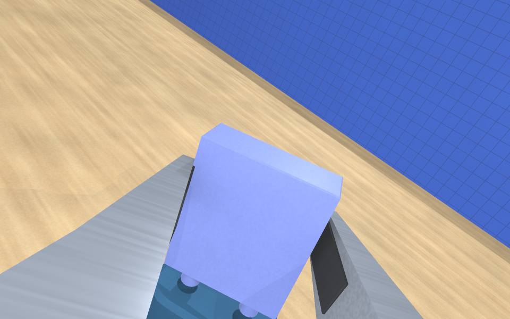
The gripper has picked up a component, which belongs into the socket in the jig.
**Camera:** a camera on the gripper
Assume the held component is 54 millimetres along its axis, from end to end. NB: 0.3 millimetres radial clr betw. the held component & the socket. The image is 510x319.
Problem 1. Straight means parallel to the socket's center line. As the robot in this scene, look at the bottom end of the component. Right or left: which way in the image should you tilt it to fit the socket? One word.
left
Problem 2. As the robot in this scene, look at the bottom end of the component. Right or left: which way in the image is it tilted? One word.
right
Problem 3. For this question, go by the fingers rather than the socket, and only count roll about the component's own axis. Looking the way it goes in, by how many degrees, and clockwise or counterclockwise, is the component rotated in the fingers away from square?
It's rotated 17.8° clockwise away from square.
